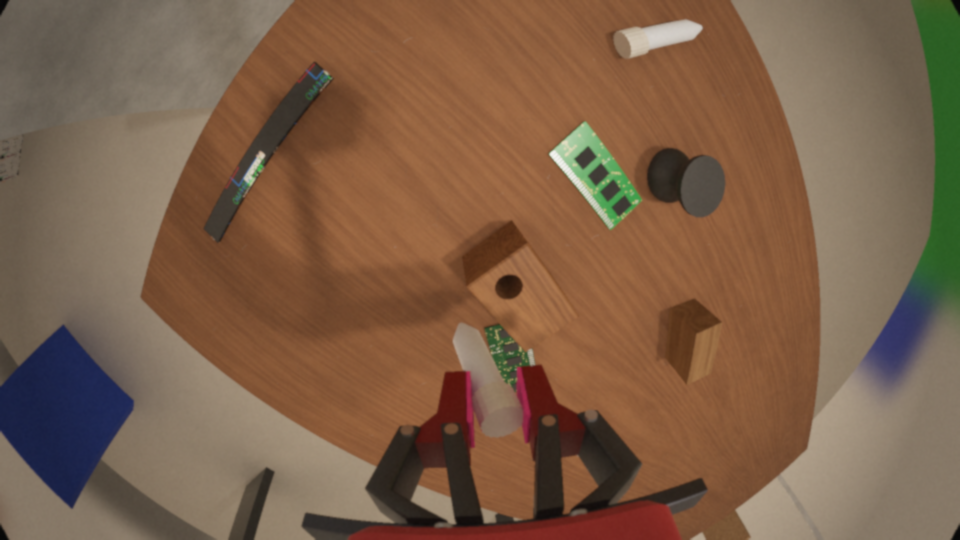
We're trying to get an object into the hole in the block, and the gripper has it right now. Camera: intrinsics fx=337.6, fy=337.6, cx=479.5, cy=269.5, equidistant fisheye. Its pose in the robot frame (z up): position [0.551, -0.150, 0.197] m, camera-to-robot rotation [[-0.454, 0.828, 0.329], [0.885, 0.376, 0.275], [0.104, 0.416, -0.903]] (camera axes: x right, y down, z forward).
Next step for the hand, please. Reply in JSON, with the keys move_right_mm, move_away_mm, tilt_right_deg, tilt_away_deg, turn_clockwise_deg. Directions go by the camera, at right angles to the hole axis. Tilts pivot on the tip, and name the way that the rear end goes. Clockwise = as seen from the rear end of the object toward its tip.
{"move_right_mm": 29.4, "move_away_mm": -14.9, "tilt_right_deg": -10, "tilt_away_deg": -1, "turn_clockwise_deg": 0}
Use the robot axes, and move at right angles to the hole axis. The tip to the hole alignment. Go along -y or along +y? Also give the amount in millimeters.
13.7 mm +y
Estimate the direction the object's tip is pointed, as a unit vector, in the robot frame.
[0.09, -0.15, -0.99]
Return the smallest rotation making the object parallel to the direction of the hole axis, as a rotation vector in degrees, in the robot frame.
[8, 5, 0]
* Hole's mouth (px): [508, 287]
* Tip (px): [461, 325]
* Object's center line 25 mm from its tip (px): [473, 353]
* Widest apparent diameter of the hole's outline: 28 px
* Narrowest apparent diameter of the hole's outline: 25 px
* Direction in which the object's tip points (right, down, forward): [-0.27, -0.39, 0.88]
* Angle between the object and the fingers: 13°
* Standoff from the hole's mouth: 3.1 mm
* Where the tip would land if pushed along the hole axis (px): [460, 322]
